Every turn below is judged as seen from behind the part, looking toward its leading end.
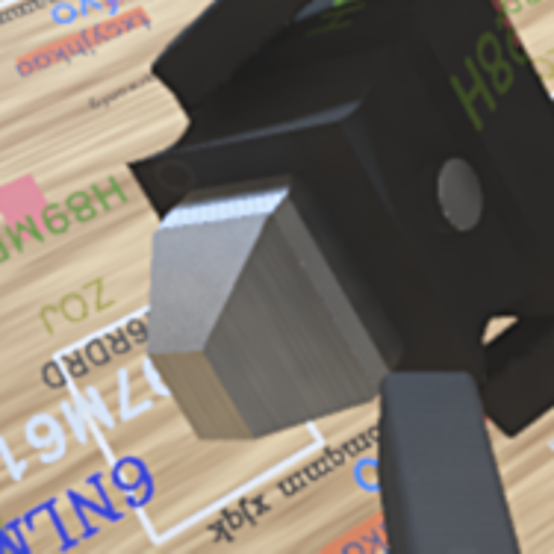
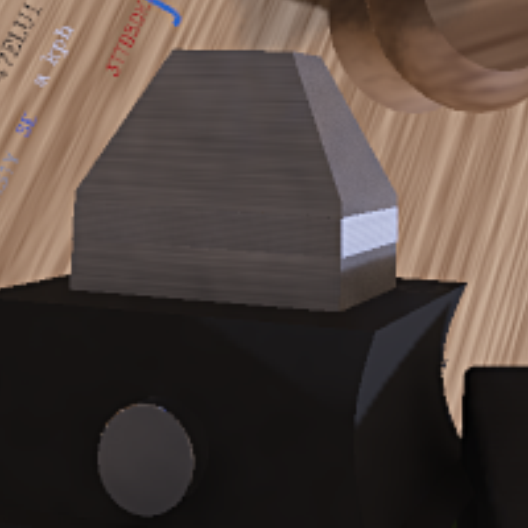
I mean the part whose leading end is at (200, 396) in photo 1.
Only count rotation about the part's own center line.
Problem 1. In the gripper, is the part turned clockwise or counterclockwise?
Counterclockwise
